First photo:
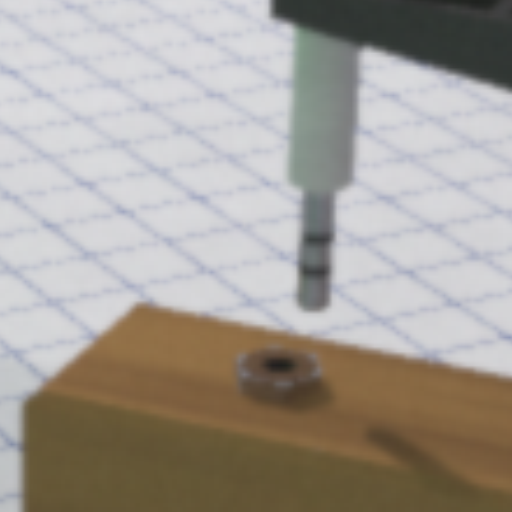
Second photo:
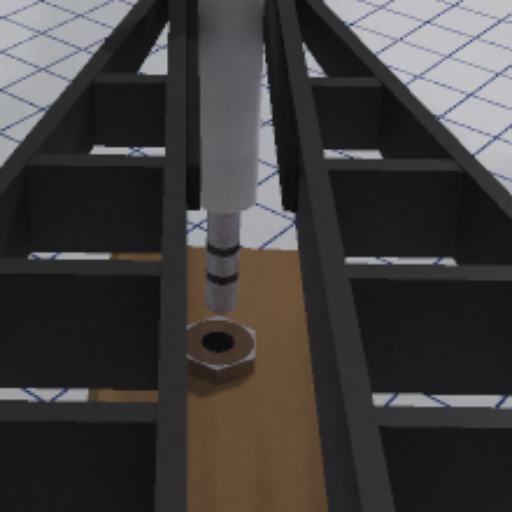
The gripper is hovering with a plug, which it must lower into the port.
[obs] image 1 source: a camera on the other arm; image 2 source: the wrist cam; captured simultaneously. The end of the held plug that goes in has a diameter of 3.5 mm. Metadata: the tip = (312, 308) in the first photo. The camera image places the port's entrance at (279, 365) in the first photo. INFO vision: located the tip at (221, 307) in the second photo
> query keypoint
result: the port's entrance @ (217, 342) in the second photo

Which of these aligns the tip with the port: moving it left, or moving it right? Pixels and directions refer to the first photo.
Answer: left

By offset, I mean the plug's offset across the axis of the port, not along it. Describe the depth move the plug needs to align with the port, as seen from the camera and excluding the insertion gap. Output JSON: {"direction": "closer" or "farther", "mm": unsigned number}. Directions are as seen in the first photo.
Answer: {"direction": "farther", "mm": 0.9}

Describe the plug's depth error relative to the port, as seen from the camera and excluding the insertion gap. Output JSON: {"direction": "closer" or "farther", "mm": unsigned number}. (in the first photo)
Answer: {"direction": "closer", "mm": 0.9}

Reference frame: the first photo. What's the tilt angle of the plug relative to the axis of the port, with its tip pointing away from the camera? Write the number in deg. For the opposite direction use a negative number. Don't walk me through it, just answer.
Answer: 0
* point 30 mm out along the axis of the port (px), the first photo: (292, 91)
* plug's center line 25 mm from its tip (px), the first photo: (325, 76)
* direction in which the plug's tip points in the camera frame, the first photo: [0.01, 0.89, 0.46]
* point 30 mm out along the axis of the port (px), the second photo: (225, 104)
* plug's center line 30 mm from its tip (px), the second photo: (228, 56)
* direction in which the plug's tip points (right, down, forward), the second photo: [-0.01, 0.92, 0.40]
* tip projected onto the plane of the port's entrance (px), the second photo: (219, 361)
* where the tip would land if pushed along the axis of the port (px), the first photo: (309, 370)

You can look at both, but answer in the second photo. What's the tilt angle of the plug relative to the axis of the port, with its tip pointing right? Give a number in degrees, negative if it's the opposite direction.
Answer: 0
